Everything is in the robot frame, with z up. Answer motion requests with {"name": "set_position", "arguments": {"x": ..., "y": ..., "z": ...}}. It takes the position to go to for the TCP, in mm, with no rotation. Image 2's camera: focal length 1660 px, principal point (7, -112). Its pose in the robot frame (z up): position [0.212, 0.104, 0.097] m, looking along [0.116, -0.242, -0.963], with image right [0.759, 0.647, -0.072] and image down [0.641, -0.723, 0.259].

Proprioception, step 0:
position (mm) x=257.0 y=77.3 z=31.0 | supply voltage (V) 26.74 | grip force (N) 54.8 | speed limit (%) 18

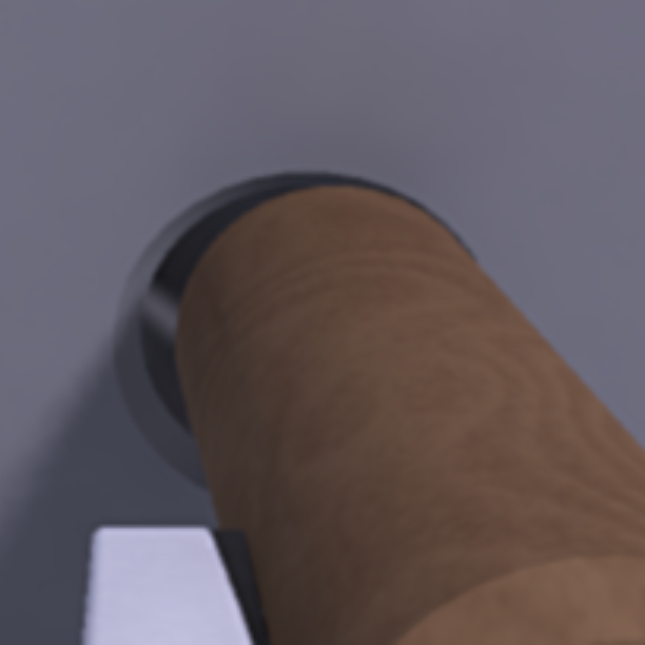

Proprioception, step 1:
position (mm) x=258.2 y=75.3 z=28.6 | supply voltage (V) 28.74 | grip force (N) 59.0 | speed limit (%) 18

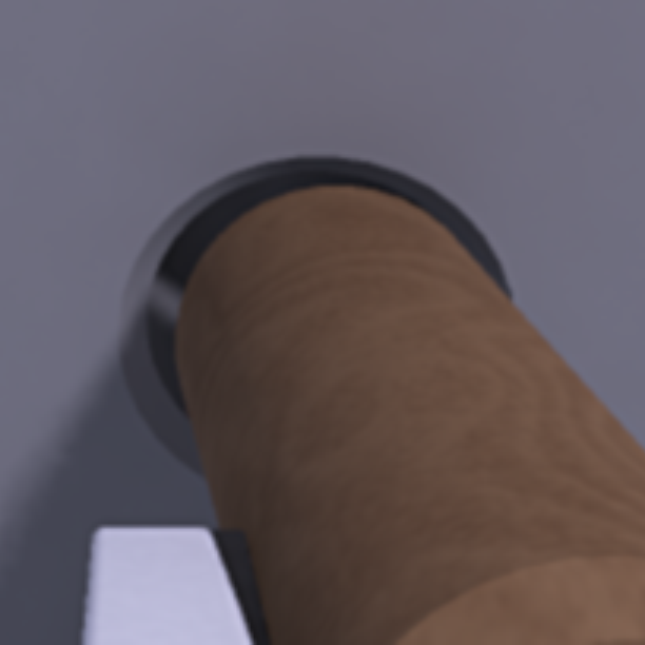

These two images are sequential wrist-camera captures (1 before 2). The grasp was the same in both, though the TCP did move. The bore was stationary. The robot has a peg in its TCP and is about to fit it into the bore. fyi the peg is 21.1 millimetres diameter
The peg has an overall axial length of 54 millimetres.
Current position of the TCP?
x=258.2 y=75.3 z=28.6

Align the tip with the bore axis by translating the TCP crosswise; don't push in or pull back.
{"name": "set_position", "arguments": {"x": 259.4, "y": 73.2, "z": 28.6}}
